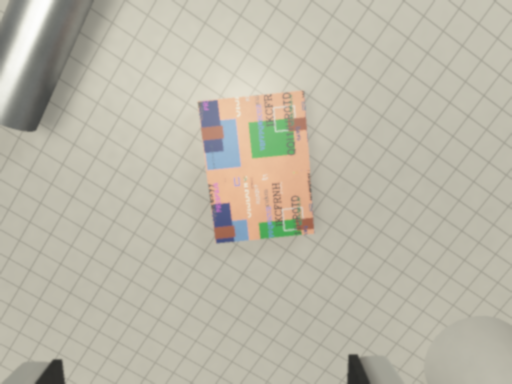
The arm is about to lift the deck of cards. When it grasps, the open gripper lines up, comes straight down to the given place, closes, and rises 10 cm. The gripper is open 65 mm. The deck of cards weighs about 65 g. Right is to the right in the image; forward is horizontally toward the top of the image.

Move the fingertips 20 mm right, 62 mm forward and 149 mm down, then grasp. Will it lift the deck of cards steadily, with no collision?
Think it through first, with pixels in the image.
Open fingertips: (208, 102) and (323, 101)
Their height above the table: 11 mm
Way in: a finger hits the deck of cards at (203, 100).
Answer: No.
